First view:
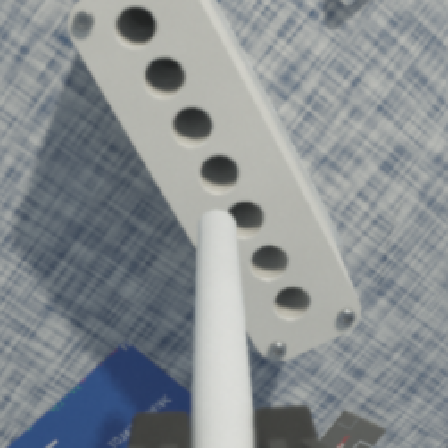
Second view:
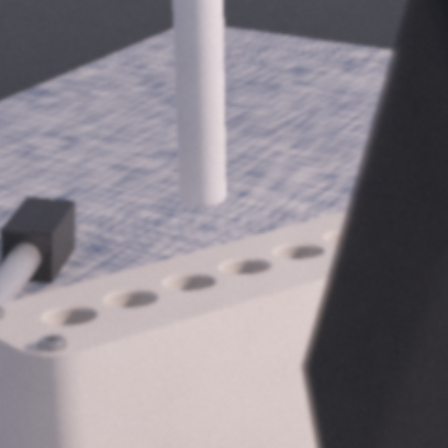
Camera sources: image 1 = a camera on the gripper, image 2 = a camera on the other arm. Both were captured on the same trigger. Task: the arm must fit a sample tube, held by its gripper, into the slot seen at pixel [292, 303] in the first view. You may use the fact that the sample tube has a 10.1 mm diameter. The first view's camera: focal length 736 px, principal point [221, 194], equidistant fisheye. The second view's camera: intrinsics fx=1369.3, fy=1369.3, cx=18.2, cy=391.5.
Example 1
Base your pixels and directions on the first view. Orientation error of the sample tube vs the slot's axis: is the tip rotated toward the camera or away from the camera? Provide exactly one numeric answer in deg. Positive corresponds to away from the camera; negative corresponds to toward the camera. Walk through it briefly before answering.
If it were straight, the sample tube would be seen about 23° from end-on
It's seen about 23° from end-on
Its rear end leans 23 - 23 = 0°
Answer: 0
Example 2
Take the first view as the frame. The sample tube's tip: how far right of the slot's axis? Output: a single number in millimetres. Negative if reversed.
-17.2
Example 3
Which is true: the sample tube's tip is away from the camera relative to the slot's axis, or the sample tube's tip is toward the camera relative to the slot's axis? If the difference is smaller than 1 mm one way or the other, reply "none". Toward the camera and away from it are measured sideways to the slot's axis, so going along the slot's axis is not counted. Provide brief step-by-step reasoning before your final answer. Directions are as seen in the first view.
The first view: tip at [216, 226], slot at [292, 303]
The second view: tip at [202, 201], slot at [69, 315]
Let g be the gap along the axis, d the offset away from the first view's camera, and s the offset to the right in the first view
s ≈ -17.2 mm
In the first view it looks -24.1 mm out along the axis: 0.5 g + 0.86 d + 0.07 s = -24.1
In the second view it looks 22.9 mm out along the axis: 0.94 g - 0.08 d - 0.33 s = 22.9
Solving: g = 15.3 mm, d = -35.5 mm
Answer: toward
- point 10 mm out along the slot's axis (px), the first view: [296, 320]
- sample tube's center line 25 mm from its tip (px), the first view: [217, 268]
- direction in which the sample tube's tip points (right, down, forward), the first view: [-0.02, -0.35, 0.94]
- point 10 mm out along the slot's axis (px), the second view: [66, 269]
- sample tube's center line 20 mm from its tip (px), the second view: [200, 109]
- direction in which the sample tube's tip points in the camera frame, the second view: [0.07, 0.92, 0.37]
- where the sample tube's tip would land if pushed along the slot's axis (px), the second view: [203, 268]
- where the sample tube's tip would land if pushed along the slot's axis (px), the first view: [215, 205]
